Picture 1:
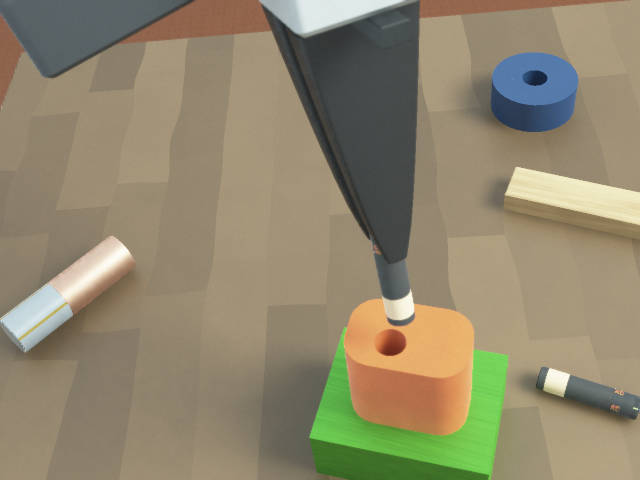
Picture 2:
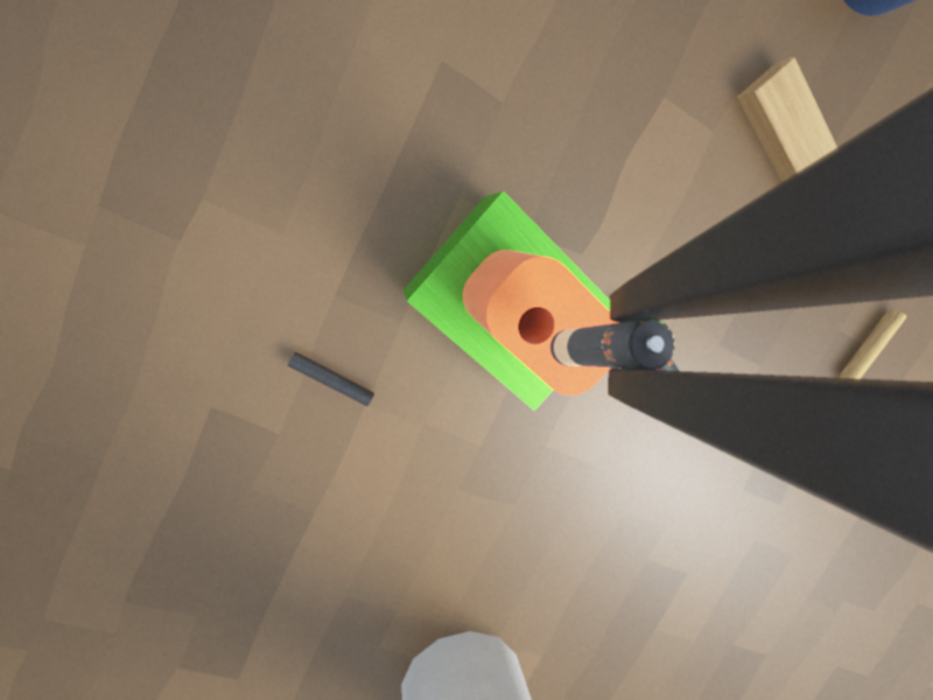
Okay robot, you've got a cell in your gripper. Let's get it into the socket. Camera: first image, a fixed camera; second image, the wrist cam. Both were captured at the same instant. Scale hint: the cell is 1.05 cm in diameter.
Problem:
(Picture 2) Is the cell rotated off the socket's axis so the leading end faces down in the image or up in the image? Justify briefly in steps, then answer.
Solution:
Leading end at [566, 347]
30 mm back along its center line: [618, 345]
If it were straight, that would be at [615, 378]
The difference has a component of 32.0 px up in the image
At about 4.17 px/mm, that's 32.0 / 4.17 = 7.7 mm
Its back end leans asin(7.7 / 30) = 15° that way, so its leading end points down in the image
=> down

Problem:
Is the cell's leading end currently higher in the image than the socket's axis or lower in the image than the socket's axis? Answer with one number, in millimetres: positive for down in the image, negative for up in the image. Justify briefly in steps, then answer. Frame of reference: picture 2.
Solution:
Leading end at [566, 347], socket at [536, 325]
Gap along the axis ≈ 17.0 mm
Pushed straight in, it lands at [546, 335]
Its miss has a component of 9.7 px down in the image
Scale that way ≈ 3.03 px/mm
Offset = 9.7 / 3.03 = 3.2 mm
=> 3.2

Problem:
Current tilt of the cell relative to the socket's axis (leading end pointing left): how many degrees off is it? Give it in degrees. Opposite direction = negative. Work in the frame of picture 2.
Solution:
1
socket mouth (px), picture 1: [390, 342]
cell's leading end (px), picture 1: [401, 317]
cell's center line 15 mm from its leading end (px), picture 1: [395, 285]
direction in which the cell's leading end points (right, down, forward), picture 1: [0.19, 0.82, 0.54]
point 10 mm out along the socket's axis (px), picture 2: [547, 332]
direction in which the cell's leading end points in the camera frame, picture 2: [-0.19, 0.01, 0.98]
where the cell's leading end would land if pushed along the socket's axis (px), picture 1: [402, 344]
